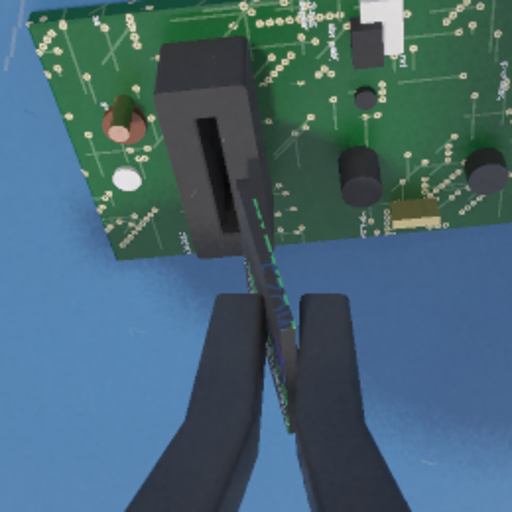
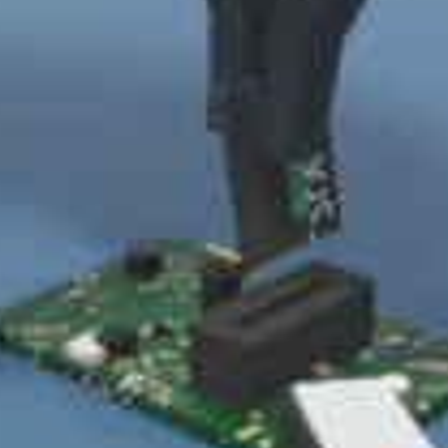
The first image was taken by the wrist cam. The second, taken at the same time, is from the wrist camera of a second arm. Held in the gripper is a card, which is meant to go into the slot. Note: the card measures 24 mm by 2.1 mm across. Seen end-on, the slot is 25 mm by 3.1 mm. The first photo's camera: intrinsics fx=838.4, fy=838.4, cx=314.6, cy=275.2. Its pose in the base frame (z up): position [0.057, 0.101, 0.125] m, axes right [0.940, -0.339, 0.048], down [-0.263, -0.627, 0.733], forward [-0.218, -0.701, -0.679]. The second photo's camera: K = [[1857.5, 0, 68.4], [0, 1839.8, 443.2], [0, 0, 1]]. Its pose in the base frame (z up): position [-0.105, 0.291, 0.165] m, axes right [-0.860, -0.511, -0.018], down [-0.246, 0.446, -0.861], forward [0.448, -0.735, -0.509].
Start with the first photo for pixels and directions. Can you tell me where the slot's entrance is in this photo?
[219, 180]
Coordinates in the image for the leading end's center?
[247, 234]
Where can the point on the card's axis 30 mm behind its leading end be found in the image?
[288, 374]
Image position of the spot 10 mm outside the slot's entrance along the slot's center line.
[217, 222]
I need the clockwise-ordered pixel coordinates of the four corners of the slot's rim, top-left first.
[195, 120], [215, 118], [240, 233], [222, 235]
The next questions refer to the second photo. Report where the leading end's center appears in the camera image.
[291, 249]
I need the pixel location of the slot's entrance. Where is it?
[283, 301]
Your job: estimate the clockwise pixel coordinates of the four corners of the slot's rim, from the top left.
[230, 321], [321, 276], [335, 281], [243, 327]
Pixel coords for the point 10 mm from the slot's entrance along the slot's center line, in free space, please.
[285, 250]
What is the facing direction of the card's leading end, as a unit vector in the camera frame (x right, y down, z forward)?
[0.17, 0.91, 0.38]
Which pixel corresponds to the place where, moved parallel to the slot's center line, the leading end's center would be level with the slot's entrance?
[290, 283]
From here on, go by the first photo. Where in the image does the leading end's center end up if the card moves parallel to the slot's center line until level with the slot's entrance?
[248, 207]
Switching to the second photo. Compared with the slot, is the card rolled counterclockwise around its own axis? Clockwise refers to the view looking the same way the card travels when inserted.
No
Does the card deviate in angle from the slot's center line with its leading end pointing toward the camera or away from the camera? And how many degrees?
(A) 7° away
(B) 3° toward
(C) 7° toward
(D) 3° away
C
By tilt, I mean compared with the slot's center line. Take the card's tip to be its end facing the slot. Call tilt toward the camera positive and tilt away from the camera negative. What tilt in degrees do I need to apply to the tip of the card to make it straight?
-7°
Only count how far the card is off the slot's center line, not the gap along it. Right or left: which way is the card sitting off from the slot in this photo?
right
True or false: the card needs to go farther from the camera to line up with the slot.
False
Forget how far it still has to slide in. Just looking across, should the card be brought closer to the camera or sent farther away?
closer
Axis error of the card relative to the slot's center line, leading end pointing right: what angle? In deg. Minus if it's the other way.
10
